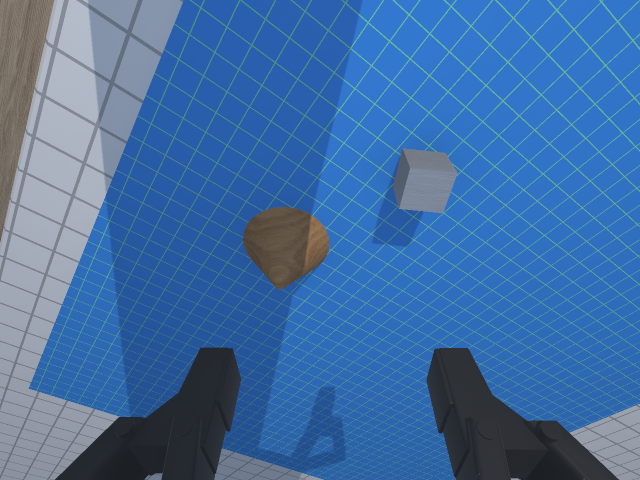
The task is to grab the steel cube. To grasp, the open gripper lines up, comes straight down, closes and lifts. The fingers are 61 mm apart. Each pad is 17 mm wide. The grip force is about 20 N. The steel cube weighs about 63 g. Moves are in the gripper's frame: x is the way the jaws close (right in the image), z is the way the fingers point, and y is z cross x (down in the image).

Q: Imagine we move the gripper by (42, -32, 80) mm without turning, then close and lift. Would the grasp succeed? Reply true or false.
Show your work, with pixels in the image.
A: Open fingertips: (357, 160) and (498, 158)
Their height above the table: 10 mm
Way in: clear.
The fingers overlap it by 10 mm from their tips.
Width at the pads: 20 mm
Once gripped, the pads press on it head-on.
Weight: about 63 g
Center of mass: (422, 180), 8 mm horizontally from the middle of where it's gripped
The pads can hold that.
Answer: true

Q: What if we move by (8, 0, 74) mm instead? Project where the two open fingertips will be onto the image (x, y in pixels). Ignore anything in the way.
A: (284, 229) and (412, 228)

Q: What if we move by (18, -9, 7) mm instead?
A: (294, 328) and (489, 328)

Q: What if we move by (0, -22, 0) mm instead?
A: (224, 318) and (442, 318)
